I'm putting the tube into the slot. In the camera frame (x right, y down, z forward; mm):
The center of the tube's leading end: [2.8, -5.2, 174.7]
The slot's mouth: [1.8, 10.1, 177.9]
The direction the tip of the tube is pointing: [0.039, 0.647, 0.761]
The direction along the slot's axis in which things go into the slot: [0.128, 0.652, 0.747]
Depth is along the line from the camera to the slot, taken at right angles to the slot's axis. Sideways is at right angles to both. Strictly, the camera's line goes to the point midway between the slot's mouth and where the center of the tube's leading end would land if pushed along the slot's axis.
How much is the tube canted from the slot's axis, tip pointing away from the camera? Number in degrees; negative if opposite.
1
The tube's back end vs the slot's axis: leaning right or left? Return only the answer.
Right
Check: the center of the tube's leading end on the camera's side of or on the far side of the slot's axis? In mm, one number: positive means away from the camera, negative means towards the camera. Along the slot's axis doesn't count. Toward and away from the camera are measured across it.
9.0
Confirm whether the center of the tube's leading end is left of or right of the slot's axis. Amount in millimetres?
3.8 mm right
